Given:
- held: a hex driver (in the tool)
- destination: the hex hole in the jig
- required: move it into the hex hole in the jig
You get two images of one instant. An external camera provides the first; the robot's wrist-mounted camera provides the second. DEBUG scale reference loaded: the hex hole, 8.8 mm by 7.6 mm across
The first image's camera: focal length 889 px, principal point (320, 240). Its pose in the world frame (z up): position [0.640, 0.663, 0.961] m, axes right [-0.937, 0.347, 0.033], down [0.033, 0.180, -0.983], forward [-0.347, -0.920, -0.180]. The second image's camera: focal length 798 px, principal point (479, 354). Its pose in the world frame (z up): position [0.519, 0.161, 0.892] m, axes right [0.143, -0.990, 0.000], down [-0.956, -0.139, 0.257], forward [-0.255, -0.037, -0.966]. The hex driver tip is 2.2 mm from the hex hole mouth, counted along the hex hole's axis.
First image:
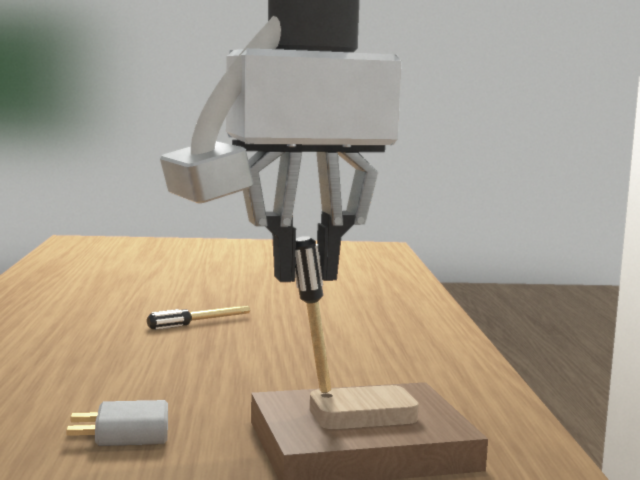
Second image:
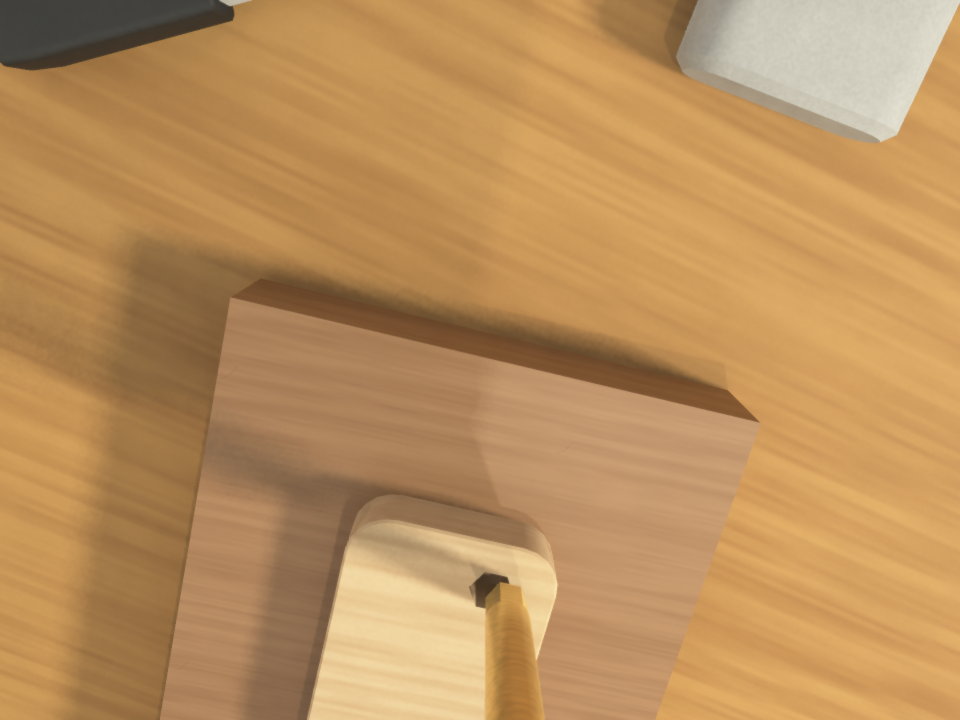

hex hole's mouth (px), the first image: (326, 395)
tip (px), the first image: (325, 390)
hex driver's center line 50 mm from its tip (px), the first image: (315, 320)
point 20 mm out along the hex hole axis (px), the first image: (327, 366)
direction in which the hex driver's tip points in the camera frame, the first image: [0.14, 0.95, 0.28]
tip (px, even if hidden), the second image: (506, 601)
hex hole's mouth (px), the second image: (491, 591)
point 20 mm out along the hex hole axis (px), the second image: (493, 657)
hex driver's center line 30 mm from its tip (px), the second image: (511, 674)
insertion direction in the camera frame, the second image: [0.00, -0.26, 0.97]
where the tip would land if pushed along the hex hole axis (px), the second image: (506, 594)
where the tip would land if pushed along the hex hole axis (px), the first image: (325, 393)
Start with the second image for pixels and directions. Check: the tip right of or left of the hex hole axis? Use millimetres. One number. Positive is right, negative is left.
2.8
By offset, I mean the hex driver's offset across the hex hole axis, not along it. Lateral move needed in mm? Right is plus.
-2.8 mm
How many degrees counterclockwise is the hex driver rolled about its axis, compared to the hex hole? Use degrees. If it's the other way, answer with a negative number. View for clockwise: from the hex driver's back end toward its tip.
2
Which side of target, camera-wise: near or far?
Far.
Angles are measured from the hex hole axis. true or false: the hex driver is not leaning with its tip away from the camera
false
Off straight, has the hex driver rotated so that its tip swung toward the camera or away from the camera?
Away from the camera
